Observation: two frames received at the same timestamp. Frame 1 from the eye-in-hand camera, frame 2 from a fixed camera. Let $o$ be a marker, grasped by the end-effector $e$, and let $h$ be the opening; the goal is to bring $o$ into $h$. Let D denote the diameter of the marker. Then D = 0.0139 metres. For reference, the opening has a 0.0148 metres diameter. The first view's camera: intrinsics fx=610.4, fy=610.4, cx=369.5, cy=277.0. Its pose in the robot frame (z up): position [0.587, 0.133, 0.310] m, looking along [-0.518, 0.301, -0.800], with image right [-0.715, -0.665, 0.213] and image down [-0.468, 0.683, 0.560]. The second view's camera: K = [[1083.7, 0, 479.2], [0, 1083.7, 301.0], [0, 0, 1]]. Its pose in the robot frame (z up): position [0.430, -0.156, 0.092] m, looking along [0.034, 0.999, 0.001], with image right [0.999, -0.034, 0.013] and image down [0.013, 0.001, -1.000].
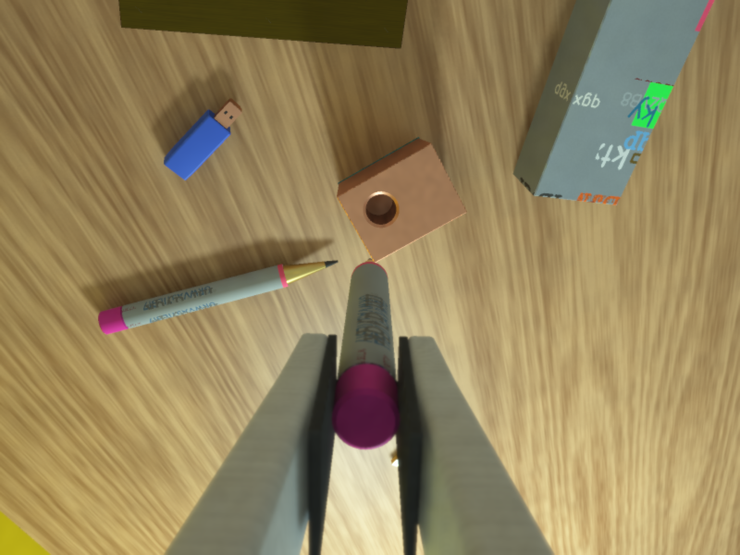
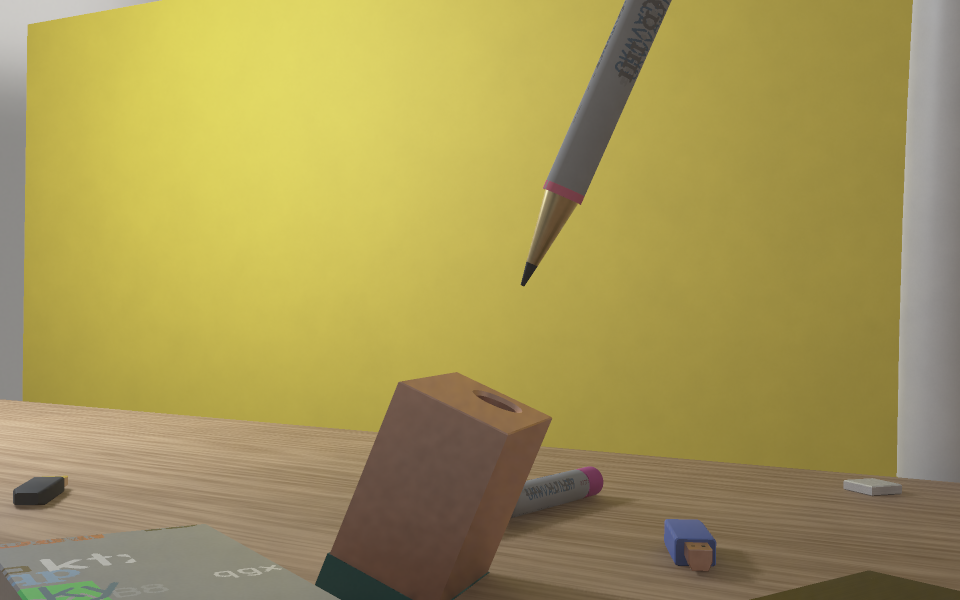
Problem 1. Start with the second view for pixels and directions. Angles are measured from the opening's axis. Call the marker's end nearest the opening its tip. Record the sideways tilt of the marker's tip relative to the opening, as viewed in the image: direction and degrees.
Left, 2°
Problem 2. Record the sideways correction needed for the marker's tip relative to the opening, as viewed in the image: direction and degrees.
Right, 2°
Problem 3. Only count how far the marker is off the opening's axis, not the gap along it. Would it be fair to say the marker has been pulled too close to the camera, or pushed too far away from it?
pushed
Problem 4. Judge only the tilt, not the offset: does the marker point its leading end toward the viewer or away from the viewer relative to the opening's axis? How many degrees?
1° toward
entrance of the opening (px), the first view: (381, 209)
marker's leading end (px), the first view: (369, 259)
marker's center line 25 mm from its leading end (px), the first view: (369, 274)
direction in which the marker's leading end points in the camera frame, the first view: [0.01, -0.26, 0.97]
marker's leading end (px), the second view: (522, 285)
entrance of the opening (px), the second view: (497, 401)
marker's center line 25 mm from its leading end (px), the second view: (552, 217)
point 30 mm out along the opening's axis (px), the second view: (532, 316)
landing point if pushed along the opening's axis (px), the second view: (481, 384)
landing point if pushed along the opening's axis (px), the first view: (367, 242)
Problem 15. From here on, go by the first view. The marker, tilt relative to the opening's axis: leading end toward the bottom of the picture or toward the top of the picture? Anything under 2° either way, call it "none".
none
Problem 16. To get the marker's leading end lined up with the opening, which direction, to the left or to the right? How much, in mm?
6.4 mm right
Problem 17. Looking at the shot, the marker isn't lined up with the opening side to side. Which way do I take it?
Right
